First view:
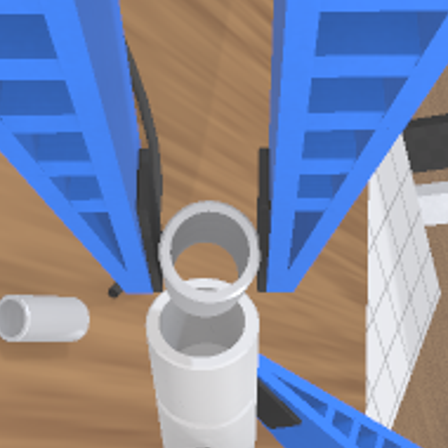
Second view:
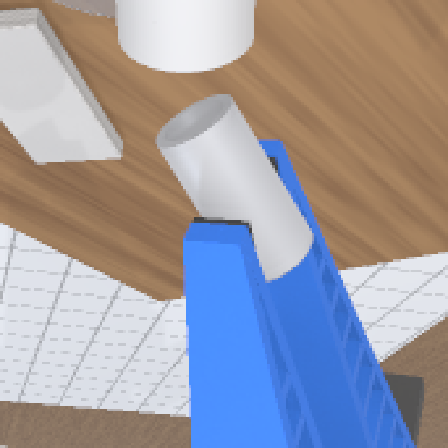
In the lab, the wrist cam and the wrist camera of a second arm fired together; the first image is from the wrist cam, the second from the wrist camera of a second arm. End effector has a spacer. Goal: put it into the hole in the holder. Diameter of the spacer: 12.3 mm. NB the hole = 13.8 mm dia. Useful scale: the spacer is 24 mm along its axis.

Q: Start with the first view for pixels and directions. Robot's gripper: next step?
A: Swing the spacer's back end 32 degrees to the far side, pivoting on its tip. Shift the spacer 0.9 mm left and 1.3 mm to the far side. Then push it straight in.
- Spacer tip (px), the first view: (205, 275)
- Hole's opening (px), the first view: (202, 321)
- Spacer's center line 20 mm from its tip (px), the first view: (209, 256)
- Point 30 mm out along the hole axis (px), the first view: (194, 187)
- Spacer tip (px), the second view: (193, 120)
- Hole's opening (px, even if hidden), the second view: (186, 35)
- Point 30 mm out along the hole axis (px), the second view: (189, 205)
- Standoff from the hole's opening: 13.2 mm
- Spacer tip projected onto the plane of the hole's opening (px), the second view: (192, 40)
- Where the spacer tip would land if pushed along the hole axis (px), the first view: (208, 327)
